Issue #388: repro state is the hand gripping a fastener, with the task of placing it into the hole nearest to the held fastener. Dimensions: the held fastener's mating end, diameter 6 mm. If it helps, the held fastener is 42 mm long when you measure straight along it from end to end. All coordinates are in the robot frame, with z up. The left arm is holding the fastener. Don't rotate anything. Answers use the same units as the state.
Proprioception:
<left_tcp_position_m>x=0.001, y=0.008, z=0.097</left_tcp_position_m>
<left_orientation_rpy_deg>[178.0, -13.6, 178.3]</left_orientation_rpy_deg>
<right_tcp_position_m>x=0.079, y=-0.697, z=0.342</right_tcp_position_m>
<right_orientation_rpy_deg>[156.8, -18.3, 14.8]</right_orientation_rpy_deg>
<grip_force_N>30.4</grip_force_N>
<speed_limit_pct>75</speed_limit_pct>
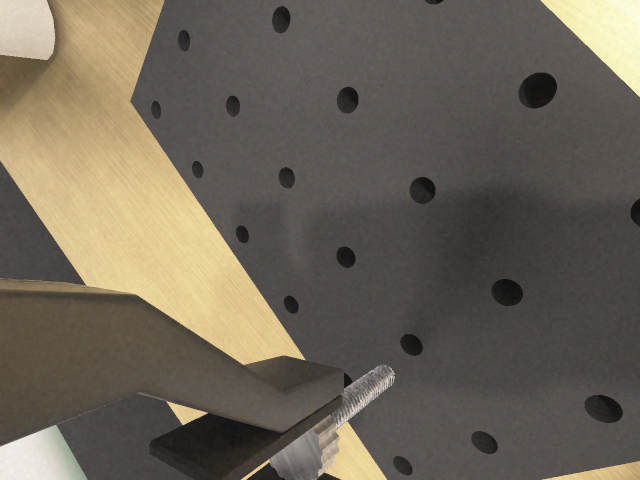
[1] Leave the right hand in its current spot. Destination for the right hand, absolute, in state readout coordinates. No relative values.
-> x=0.079, y=-0.697, z=0.342

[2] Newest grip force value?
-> 30.4 N
